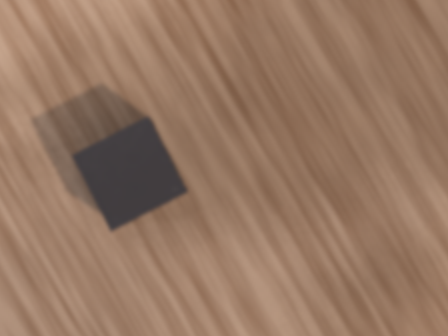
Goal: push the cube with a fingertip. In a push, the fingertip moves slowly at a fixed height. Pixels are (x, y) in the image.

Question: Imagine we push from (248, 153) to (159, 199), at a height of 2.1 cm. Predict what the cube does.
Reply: It slides, and turns clockwise by about 35° (seen from above).
